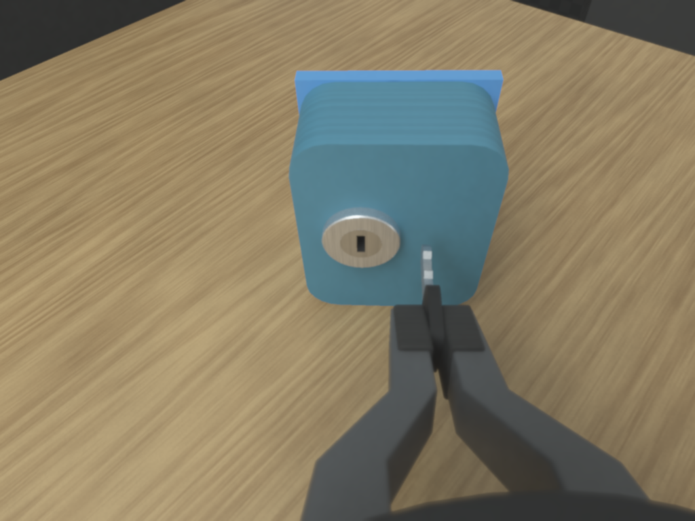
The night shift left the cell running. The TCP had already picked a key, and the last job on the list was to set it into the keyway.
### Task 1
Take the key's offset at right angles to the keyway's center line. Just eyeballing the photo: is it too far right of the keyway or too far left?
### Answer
It's too far right.
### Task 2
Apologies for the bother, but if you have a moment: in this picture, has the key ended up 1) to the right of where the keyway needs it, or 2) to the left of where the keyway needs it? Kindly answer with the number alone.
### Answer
1
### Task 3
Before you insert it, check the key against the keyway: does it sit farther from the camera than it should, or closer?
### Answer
Closer
